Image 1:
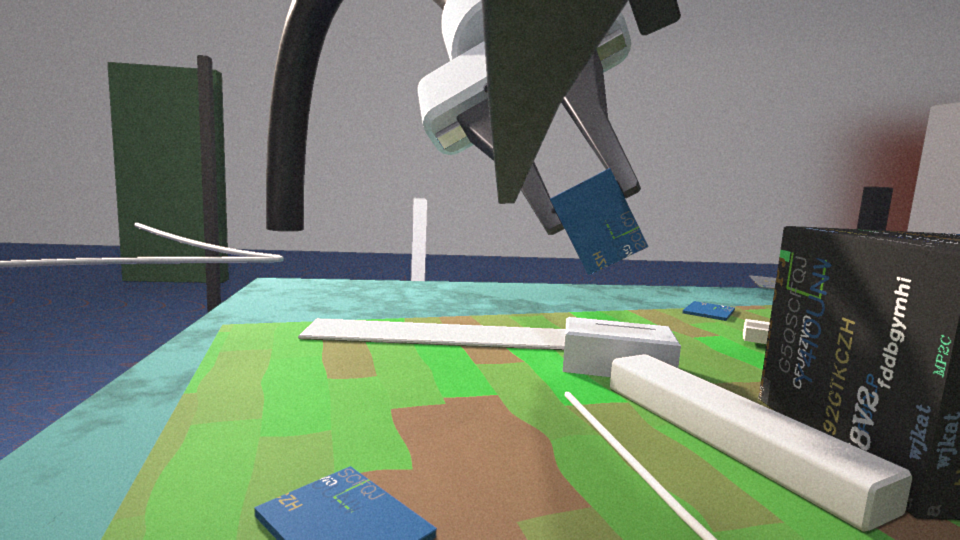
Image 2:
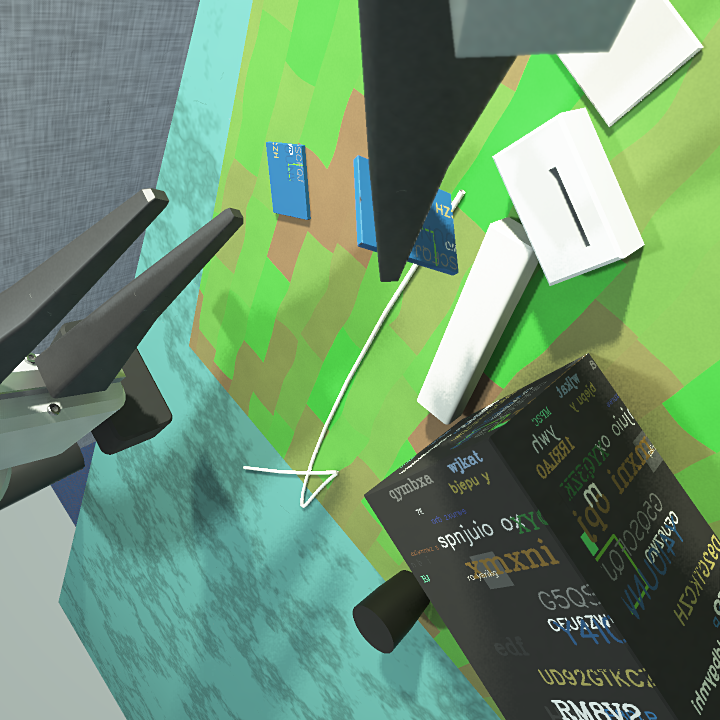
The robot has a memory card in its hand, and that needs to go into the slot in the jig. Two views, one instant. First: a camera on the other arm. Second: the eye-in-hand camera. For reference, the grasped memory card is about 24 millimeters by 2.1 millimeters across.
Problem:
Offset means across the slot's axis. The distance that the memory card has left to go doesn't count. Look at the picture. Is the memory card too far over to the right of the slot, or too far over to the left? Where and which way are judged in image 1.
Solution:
left
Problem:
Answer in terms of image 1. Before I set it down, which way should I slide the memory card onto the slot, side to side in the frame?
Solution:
Right
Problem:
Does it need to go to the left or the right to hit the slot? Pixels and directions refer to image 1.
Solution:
right
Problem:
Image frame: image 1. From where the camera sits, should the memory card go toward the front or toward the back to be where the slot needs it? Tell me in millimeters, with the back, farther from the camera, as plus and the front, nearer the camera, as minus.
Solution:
+18.7 mm
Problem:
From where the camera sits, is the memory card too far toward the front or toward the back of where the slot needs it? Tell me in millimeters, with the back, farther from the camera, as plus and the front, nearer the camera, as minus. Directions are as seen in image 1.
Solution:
-18.7 mm
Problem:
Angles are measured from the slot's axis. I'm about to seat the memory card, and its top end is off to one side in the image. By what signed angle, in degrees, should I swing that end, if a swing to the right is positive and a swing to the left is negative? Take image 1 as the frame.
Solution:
30°
